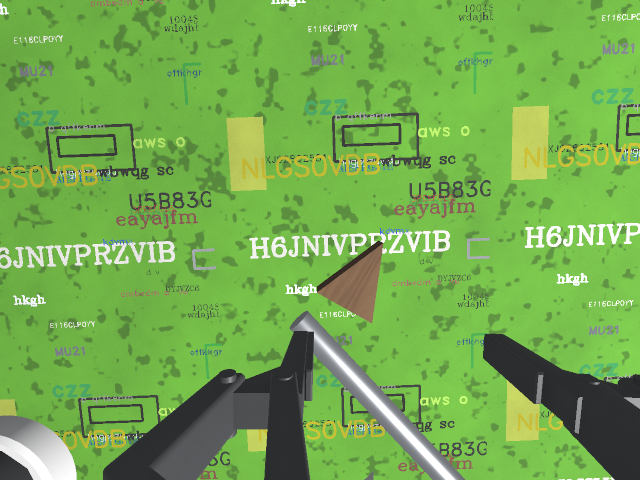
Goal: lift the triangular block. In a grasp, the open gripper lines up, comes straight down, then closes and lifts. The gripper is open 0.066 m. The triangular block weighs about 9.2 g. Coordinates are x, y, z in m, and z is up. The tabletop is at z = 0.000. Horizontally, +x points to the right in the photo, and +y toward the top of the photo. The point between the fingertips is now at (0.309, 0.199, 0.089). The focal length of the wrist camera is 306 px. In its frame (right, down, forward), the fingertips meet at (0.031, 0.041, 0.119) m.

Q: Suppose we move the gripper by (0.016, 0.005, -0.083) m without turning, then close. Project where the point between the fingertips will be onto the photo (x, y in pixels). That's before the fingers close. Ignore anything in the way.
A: (389, 282)

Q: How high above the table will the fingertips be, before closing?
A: 0.006 m

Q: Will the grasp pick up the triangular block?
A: No
